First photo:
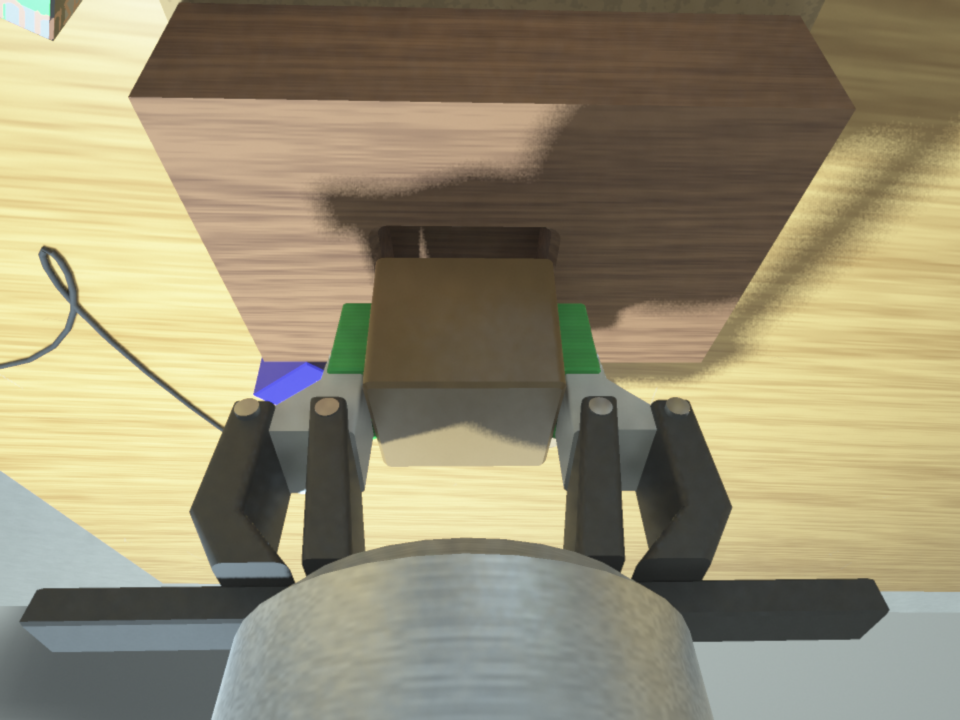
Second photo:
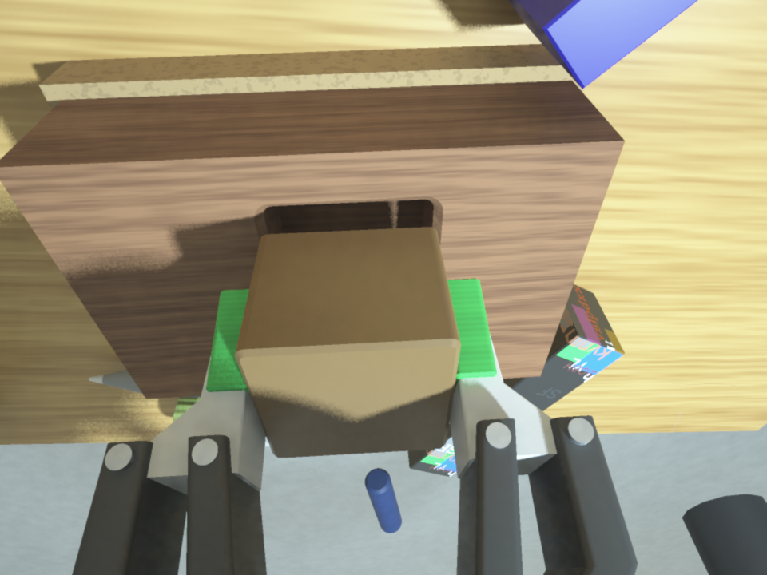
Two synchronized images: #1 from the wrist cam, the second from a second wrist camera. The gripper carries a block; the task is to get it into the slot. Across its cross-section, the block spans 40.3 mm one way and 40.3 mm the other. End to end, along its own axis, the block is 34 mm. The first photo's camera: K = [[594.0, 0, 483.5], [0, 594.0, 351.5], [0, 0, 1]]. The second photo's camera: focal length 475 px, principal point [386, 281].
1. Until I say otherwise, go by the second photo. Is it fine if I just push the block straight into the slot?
Yes. It's lined up and straight, so guide it straight in.

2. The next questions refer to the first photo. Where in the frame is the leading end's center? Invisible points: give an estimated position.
[464, 310]

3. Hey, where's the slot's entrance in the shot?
[464, 289]

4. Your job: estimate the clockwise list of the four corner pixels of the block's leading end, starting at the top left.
[380, 257], [548, 258], [532, 352], [396, 352]

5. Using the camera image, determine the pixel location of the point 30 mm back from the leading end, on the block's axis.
[464, 415]

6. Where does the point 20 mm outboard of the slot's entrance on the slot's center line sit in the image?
[464, 353]

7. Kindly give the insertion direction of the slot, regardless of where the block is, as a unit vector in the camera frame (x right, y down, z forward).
[-0.01, -0.83, 0.56]

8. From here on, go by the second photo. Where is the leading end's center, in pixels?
[354, 290]

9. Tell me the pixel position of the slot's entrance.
[354, 271]

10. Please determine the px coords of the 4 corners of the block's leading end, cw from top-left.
[264, 235], [432, 227], [425, 335], [290, 341]

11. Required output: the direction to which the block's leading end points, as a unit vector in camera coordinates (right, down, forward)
[-0.05, -0.69, 0.72]

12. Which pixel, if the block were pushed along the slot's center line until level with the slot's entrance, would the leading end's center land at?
[354, 272]

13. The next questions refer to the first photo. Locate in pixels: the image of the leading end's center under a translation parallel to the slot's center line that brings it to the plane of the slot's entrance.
[464, 288]

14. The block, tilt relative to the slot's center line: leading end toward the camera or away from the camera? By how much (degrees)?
0 degrees
